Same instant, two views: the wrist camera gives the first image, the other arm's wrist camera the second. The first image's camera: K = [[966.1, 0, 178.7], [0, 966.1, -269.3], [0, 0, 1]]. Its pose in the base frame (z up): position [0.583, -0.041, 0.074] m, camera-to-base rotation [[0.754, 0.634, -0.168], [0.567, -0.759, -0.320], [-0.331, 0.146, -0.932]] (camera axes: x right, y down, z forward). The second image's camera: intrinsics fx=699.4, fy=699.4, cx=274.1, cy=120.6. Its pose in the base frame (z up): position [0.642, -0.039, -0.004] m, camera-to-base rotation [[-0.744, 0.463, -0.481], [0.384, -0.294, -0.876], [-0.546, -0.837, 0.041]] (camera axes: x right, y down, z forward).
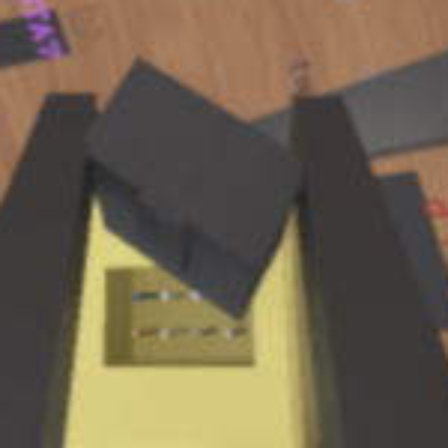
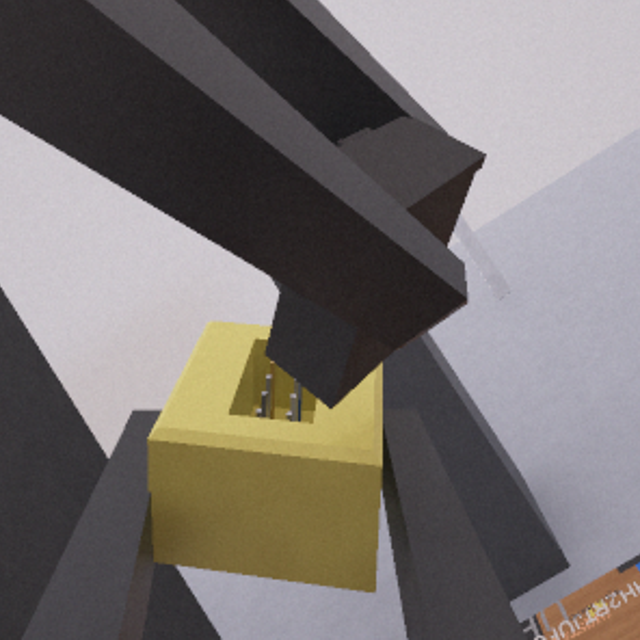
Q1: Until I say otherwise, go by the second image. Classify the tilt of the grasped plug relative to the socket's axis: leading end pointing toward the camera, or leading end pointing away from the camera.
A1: away

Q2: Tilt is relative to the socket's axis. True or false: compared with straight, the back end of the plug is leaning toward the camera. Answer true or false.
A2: true

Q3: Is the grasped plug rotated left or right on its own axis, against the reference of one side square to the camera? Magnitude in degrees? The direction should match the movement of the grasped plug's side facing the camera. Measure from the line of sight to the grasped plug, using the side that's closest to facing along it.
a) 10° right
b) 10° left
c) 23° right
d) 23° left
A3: d

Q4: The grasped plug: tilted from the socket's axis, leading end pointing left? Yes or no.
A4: yes

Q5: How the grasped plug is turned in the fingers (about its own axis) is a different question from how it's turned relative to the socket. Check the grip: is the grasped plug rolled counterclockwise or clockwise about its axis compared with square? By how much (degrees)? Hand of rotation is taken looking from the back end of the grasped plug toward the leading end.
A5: clockwise, 31°

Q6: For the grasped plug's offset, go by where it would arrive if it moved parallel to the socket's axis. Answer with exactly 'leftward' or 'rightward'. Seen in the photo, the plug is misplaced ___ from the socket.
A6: rightward

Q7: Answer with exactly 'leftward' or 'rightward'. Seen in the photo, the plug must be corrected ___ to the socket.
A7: leftward

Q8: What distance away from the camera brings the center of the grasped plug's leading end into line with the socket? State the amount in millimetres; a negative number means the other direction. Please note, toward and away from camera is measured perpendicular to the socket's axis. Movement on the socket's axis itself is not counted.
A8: 6

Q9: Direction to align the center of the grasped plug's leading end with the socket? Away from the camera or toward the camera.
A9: away

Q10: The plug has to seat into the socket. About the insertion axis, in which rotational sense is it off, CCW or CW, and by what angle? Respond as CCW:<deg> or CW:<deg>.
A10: CW:31

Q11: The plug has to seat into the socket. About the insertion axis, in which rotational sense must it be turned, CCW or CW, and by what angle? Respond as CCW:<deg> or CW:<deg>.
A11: CCW:31
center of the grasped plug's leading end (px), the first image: (193, 234)
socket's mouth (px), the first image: (177, 315)
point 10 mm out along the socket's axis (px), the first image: (154, 317)
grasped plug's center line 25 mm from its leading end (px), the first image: (193, 169)
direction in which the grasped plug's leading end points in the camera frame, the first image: [0.01, 0.66, 0.75]
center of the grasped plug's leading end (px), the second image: (342, 344)
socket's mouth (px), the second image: (280, 376)
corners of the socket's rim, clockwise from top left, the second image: (254, 338), (325, 344), (313, 423), (227, 414)
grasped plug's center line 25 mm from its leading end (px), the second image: (391, 191)
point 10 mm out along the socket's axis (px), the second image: (282, 312)
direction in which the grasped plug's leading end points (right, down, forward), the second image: [-0.18, 0.86, 0.48]
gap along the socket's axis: 9 mm
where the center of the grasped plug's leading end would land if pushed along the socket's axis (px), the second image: (340, 402)
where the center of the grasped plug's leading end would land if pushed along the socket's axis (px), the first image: (211, 236)

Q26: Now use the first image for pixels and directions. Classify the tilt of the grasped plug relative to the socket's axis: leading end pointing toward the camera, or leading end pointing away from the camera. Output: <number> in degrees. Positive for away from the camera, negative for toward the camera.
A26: 16

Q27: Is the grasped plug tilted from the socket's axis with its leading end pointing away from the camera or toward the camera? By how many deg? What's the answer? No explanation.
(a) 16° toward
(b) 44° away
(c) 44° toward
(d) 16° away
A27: d
